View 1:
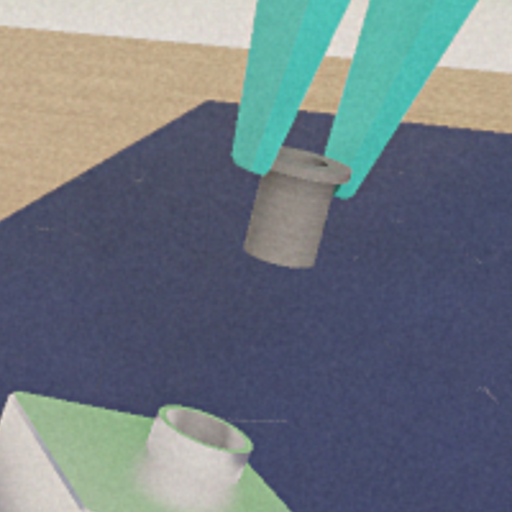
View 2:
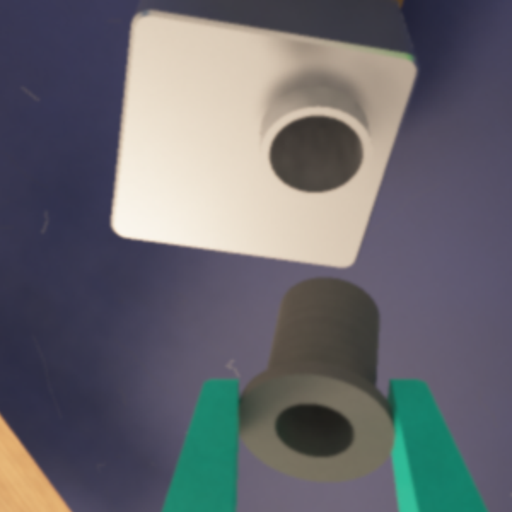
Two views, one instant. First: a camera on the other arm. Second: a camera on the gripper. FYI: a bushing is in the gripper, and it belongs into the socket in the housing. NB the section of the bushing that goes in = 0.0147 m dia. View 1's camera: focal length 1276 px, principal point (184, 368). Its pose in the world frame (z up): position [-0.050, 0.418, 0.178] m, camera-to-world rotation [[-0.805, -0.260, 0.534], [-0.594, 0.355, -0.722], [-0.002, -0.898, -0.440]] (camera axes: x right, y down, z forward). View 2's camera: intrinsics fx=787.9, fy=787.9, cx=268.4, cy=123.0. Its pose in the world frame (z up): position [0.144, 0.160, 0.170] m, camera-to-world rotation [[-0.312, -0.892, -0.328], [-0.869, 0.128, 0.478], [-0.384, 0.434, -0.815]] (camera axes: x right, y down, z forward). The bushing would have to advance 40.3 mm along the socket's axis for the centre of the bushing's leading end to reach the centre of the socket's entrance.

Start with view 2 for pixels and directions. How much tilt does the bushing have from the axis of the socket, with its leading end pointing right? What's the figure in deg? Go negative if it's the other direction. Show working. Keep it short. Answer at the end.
Leading end at (329, 315)
20 mm back along its center line: (314, 429)
If it were straight, that would be at (339, 434)
The difference has a component of 24.3 px left
At about 8.03 px/mm, that's 24.3 / 8.03 = 3.0 mm
Its tail end leans asin(3.0 / 20) = 9° that way, so its leading end points right
Answer: +9

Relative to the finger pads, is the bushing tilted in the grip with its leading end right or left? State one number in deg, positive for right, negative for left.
+9

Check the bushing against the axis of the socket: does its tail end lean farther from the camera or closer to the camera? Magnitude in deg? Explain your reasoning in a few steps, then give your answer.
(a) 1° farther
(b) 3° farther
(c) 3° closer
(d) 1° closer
Leading end at (329, 315)
20 mm back along its center line: (314, 429)
If it were straight, that would be at (339, 434)
The difference has a component of 4.9 px closer to the camera
At about 5.08 px/mm, that's 4.9 / 5.08 = 1.0 mm
Its tail end leans asin(1.0 / 20) = 3° that way, so its leading end points farther from the camera
Answer: c

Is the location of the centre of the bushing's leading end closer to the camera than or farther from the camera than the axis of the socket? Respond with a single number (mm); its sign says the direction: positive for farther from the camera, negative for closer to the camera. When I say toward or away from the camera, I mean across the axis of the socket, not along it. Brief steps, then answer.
View 2: leading end at (329, 315), socket at (316, 155)
View 1: leading end at (278, 255), socket at (205, 428)
Let g be the gap along the axis, d the offset away from view 2's camera, and s the offset to the right in view 2
s ≈ -0.1 mm
In view 2 it looks 23.5 mm out along the axis: 0.57 g + 0.82 d = 23.5
In view 1 it looks 38.3 mm out along the axis: 0.95 g - 0.2 d + 0.23 s = 38.3
Solving: g = 40.5 mm, d = 0.5 mm
Answer: +0.5
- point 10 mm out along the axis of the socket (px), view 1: (223, 387)
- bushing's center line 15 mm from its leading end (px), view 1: (297, 184)
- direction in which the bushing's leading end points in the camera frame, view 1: [-0.22, 0.91, 0.34]
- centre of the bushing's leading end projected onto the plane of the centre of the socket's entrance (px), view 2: (315, 157)
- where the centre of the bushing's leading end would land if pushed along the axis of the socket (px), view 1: (206, 429)

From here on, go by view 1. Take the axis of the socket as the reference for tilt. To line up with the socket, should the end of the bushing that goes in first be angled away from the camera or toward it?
toward
